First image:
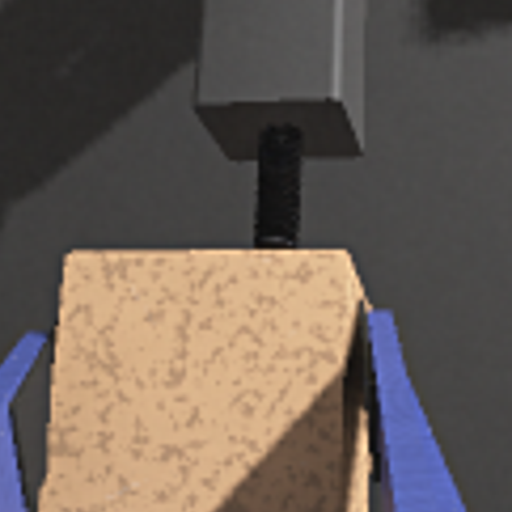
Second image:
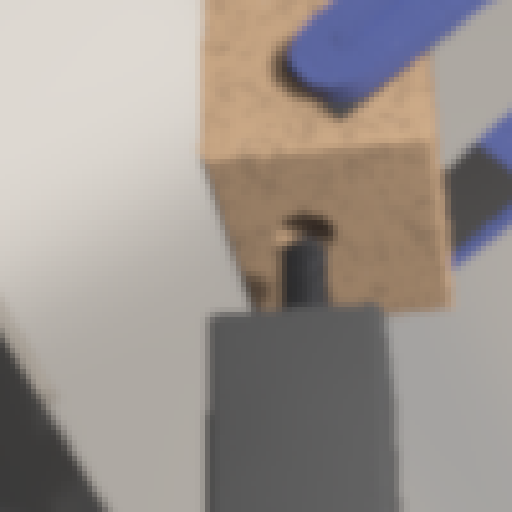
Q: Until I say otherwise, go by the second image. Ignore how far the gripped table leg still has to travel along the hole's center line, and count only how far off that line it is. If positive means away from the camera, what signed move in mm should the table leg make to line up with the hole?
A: +3.7 mm
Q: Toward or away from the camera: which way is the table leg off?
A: Toward the camera
